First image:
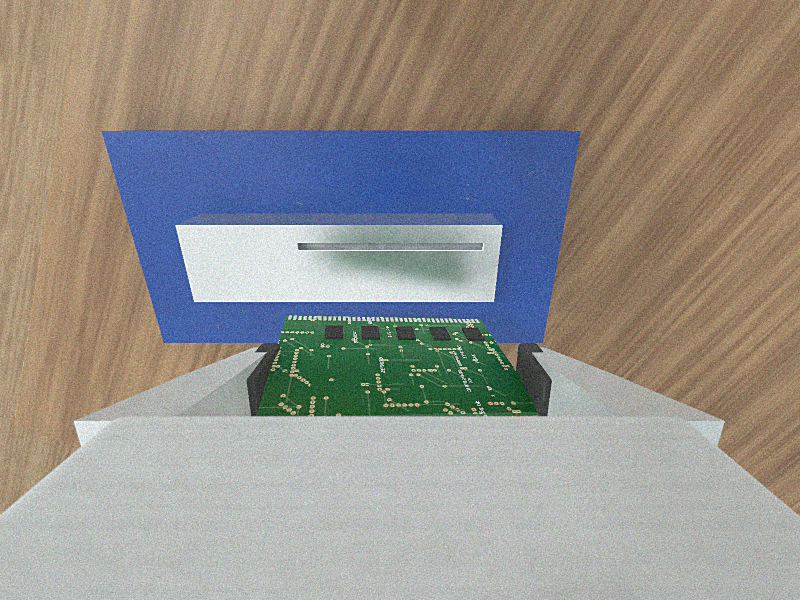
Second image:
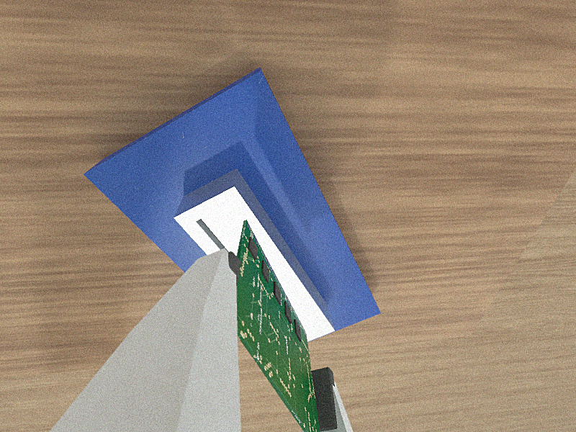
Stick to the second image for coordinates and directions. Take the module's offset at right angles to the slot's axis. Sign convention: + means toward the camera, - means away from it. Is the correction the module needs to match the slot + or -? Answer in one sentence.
The correction is -.
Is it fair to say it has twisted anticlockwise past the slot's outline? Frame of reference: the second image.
No
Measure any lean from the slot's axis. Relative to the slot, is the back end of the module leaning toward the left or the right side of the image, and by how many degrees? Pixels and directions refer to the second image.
Toward the left side, 4 degrees
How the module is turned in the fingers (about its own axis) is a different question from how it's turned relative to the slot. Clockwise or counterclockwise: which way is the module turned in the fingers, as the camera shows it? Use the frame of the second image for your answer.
clockwise
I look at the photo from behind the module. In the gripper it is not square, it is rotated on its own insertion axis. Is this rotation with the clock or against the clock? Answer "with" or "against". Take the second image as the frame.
with
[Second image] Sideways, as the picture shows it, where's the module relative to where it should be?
Too far right
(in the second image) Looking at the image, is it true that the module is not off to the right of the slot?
No
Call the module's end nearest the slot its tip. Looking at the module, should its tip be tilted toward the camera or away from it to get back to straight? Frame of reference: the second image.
toward
